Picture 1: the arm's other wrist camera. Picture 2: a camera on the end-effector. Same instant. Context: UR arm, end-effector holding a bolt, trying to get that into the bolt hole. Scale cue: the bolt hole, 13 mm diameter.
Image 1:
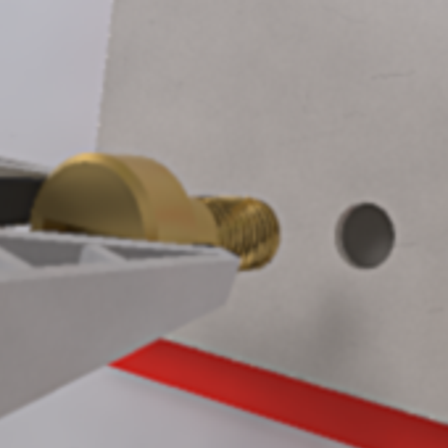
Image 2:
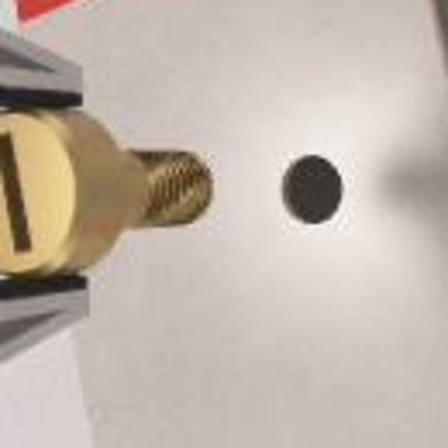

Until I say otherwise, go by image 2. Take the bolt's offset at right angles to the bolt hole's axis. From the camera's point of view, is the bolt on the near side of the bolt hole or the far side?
The far side.
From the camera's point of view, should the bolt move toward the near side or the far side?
Toward the near side.
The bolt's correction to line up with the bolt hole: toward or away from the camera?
Toward
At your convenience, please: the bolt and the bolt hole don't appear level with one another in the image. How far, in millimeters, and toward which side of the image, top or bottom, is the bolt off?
Toward the top, 1 mm
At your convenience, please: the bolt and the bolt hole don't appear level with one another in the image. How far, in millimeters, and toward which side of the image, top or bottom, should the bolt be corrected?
Toward the bottom, 1 mm
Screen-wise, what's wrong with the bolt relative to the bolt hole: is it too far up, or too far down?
It's too far up on the screen.
